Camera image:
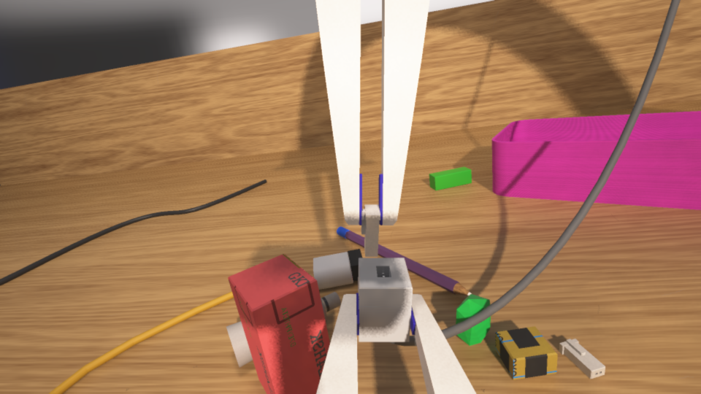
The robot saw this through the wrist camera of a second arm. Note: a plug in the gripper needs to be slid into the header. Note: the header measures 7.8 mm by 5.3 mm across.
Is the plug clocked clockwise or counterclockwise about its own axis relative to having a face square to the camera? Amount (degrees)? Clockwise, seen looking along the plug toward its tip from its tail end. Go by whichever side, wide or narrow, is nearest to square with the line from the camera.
5 degrees counterclockwise
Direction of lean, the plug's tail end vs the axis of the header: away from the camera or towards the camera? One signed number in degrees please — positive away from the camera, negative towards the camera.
-3
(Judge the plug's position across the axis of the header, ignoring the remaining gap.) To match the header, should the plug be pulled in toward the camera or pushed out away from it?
Pushed out
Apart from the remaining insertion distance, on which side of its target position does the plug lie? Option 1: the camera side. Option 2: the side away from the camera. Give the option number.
1
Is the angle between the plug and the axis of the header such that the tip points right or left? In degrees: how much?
1 degree left
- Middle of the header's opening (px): (383, 271)
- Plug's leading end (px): (370, 251)
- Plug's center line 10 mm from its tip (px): (371, 228)
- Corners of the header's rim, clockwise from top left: (376, 266), (389, 266), (391, 277), (377, 277)
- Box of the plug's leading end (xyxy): [364, 246, 377, 257]
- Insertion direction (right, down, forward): [0.00, 0.94, 0.34]
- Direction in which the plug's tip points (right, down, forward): [-0.01, 0.92, 0.40]
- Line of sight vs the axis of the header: 58 degrees
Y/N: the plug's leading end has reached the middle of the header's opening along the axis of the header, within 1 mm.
No
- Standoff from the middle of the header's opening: 9 mm
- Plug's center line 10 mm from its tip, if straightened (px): (371, 227)
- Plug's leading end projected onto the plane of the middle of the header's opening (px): (370, 272)
